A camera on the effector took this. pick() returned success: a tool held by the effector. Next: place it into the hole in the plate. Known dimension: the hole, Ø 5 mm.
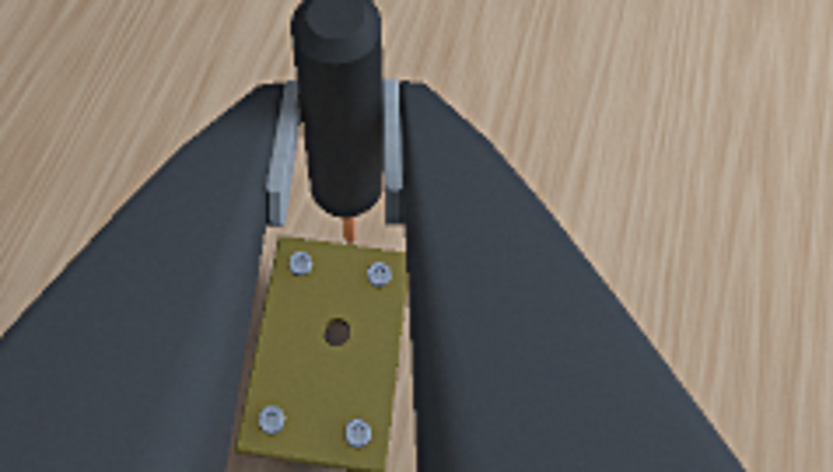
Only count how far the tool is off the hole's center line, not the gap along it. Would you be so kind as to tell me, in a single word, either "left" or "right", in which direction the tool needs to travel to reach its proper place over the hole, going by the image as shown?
left

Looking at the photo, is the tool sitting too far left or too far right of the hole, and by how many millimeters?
Too far right, 3.7 mm
